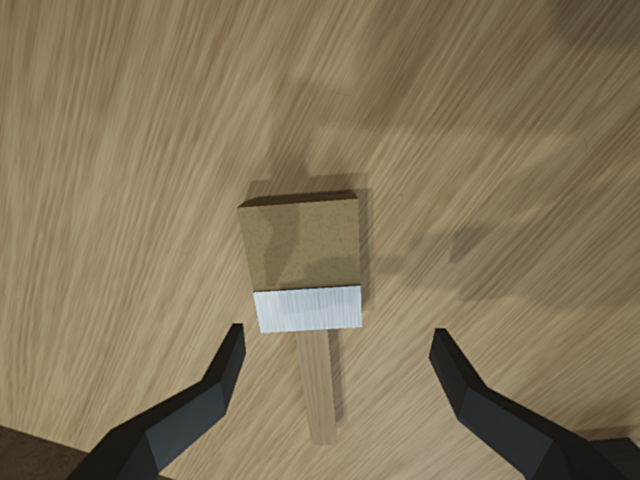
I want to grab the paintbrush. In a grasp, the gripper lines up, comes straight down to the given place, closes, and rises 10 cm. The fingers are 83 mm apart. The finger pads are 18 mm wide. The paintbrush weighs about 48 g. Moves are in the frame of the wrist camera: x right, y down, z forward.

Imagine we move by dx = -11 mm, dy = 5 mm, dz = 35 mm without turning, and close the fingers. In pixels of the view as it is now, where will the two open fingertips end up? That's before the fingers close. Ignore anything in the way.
(243, 324) and (387, 328)

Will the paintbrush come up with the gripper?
Yes.

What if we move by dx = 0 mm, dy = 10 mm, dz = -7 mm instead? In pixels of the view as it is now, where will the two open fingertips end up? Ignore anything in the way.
(240, 368) and (437, 372)

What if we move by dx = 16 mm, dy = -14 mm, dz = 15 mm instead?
(285, 299) and (451, 303)

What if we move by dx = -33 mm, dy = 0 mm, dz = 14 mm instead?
(186, 328) and (353, 332)

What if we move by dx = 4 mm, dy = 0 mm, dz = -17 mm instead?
(242, 355) and (459, 360)

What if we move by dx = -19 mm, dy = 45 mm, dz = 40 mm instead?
(231, 390) and (371, 393)
